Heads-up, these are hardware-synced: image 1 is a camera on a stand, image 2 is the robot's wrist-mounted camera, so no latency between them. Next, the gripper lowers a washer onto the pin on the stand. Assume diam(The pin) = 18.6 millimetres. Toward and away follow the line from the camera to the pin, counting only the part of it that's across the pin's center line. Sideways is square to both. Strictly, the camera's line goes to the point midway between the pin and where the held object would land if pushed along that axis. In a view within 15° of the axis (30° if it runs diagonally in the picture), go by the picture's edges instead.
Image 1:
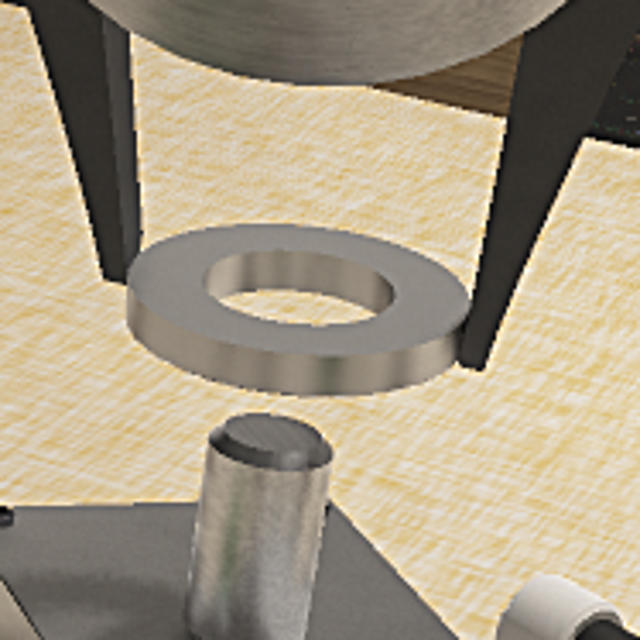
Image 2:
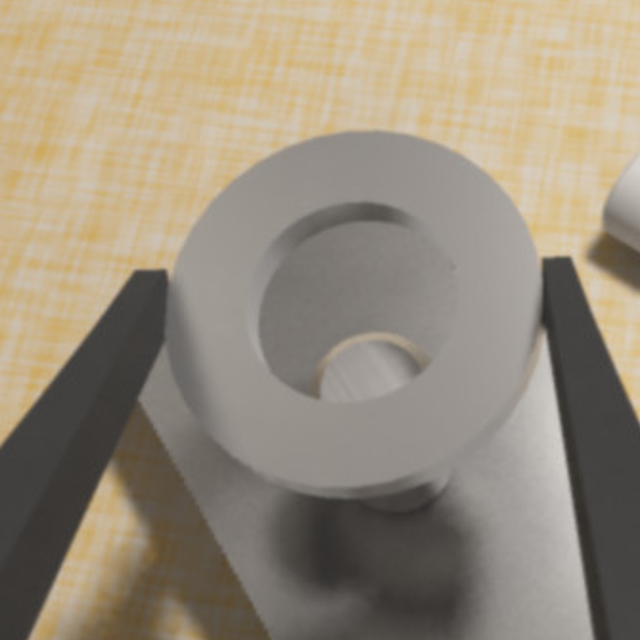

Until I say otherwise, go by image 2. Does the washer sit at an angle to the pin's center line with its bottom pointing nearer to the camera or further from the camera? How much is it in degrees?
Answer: 2° further
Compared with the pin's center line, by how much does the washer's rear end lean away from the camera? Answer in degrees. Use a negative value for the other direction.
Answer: -2
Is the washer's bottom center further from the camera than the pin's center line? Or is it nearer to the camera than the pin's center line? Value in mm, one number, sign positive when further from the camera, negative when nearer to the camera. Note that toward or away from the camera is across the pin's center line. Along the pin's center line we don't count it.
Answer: 4.4
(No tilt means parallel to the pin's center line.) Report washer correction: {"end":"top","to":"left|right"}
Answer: {"end":"top","to":"right"}
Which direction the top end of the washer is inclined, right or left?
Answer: It is inclined to the left.
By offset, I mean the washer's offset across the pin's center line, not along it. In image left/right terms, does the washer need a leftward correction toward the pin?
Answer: Yes
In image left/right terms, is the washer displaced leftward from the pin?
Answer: No
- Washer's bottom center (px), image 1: (295, 327)
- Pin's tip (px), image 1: (273, 432)
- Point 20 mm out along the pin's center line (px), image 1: (293, 299)
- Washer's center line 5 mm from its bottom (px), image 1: (298, 294)
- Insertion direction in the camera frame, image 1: [-0.12, 0.85, 0.52]
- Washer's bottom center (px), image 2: (360, 315)
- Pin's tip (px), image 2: (372, 387)
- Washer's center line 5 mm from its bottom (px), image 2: (353, 302)
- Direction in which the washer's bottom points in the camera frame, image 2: [0.10, 0.39, 0.91]
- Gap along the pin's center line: 14.3 mm
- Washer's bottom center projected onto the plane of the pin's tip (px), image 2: (374, 356)
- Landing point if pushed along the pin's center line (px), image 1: (280, 421)
